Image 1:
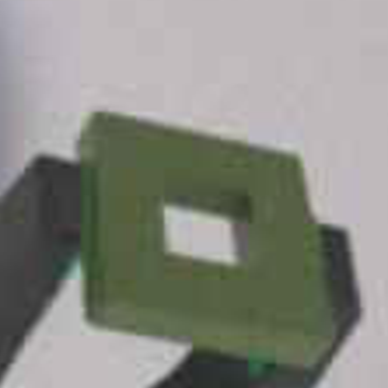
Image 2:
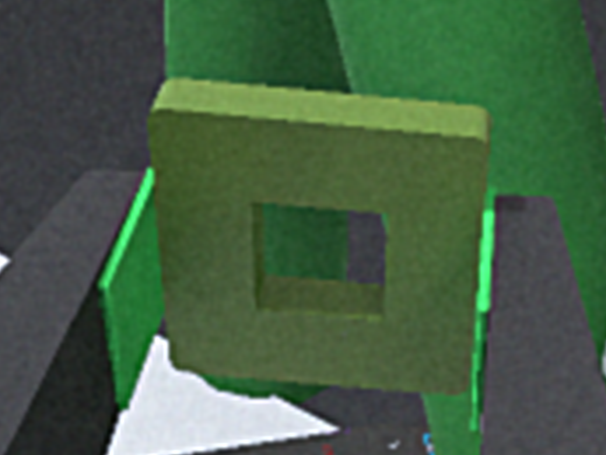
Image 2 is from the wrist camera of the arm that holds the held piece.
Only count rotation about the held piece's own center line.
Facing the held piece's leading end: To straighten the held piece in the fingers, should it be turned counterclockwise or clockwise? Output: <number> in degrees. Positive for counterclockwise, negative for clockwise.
-2
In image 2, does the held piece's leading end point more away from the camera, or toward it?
away
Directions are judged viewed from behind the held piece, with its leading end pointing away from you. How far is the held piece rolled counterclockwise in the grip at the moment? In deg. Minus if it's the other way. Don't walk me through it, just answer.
-2
